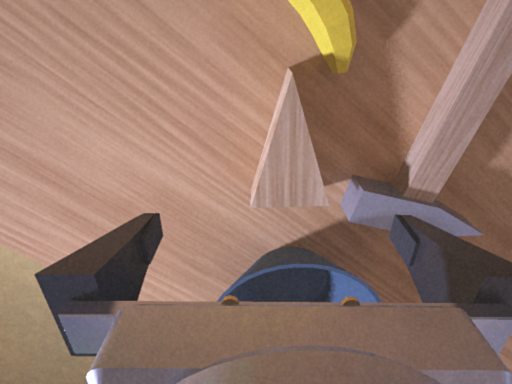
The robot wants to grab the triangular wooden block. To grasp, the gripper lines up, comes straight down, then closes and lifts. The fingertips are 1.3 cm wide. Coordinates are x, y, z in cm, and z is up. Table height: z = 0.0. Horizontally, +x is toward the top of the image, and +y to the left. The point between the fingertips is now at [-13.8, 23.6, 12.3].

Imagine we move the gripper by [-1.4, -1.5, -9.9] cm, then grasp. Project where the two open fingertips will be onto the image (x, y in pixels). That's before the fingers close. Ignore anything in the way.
[218, 167] and [357, 168]

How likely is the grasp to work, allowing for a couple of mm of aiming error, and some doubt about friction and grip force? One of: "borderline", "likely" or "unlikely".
likely

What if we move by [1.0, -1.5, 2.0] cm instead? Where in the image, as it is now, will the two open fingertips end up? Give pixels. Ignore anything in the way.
[181, 232] and [452, 234]

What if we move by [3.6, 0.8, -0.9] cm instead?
[138, 145] and [382, 147]

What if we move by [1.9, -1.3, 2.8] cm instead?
[168, 226] and [468, 228]

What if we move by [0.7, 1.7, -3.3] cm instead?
[145, 179] and [339, 181]

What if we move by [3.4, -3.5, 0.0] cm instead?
[233, 157] and [491, 159]

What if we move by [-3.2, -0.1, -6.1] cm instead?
[193, 212] and [348, 213]

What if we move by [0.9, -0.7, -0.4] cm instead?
[177, 202] and [407, 204]

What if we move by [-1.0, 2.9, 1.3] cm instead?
[94, 259] and [334, 261]
